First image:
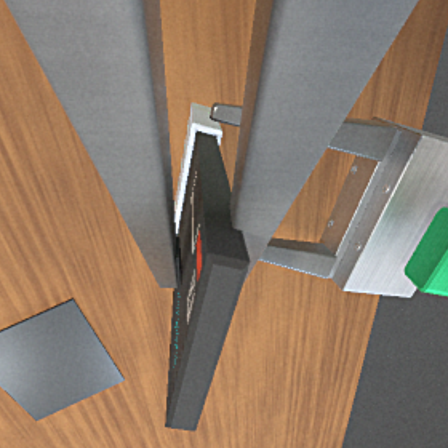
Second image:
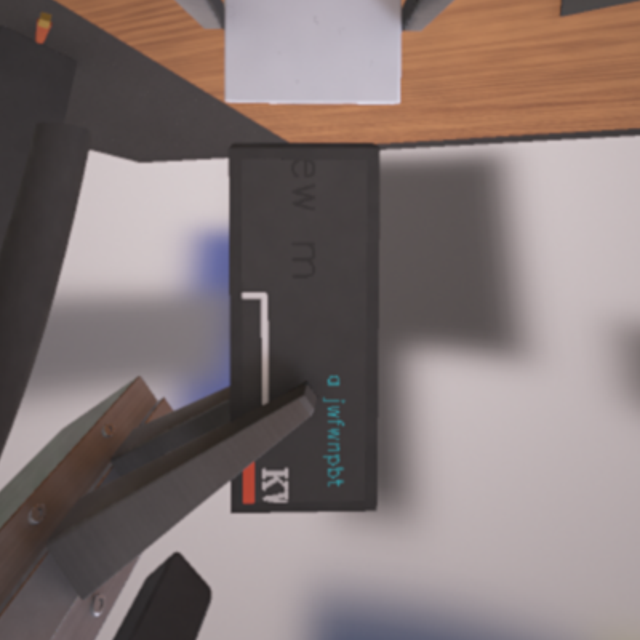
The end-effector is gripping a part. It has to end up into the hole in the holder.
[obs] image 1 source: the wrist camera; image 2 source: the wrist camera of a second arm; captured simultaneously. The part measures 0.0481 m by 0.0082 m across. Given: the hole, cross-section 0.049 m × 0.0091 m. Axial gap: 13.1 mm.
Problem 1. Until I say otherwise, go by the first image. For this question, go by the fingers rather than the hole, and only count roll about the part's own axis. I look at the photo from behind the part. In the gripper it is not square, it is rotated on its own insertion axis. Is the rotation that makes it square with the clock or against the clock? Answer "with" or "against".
against
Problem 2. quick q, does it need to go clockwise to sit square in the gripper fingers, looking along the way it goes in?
no
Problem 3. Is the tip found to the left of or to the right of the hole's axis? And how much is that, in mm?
0.0 mm
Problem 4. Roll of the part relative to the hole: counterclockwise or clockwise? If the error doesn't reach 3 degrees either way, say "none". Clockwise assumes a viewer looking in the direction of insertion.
none
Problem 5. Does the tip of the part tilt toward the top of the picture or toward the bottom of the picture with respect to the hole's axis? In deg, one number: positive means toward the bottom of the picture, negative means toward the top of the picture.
0
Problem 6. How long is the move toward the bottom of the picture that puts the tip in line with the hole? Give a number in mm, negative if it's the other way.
2.5
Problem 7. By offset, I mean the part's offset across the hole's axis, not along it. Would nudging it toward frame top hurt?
Yes
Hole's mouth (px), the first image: (194, 191)
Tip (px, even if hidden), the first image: (194, 193)
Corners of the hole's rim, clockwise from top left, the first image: (196, 130), (215, 135), (193, 241), (176, 238)
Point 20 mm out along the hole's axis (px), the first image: (194, 204)
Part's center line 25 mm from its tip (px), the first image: (195, 212)
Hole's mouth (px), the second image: (312, 102)
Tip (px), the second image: (304, 142)
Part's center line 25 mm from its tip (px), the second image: (304, 218)
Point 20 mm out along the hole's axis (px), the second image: (312, 164)
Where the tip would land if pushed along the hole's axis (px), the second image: (305, 102)
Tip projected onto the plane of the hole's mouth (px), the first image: (194, 185)
